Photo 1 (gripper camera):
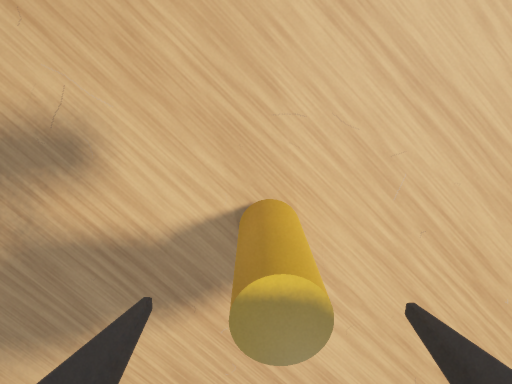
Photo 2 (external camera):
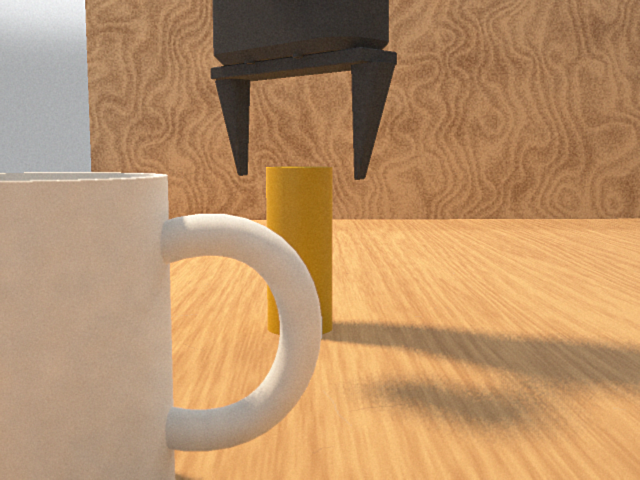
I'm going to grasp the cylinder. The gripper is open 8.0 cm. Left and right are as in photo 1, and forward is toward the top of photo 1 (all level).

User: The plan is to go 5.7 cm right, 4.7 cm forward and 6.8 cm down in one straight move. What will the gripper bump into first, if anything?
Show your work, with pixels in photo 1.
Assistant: Path of the gripper's tip: (279, 306) to (391, 133)
Height above the table: 7.5 cm to 0.6 cm
Nothing is in the way.
Answer: Nothing
